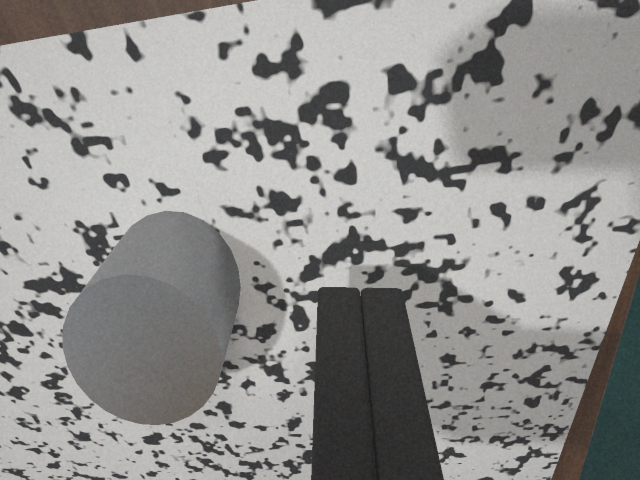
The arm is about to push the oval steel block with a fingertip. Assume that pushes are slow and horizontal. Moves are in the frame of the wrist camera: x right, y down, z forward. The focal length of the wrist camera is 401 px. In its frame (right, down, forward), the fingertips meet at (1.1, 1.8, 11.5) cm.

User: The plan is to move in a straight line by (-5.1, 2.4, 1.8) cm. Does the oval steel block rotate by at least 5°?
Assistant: Yes.

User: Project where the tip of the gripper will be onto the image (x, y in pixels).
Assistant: (200, 368)

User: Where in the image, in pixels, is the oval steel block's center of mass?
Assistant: (161, 323)
